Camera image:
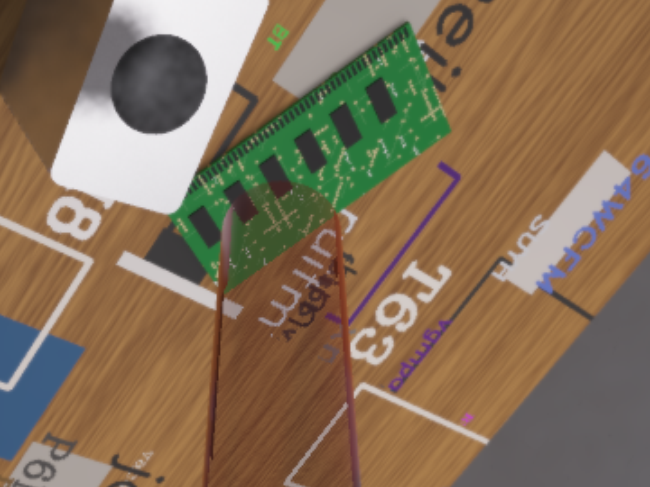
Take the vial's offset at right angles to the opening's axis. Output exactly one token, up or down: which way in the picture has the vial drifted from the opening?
down

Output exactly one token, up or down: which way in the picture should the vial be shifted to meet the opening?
up

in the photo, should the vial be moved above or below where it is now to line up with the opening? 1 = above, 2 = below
1

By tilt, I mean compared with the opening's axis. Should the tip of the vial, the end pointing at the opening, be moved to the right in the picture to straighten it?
No

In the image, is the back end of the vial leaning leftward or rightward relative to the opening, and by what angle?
Leftward, 24°
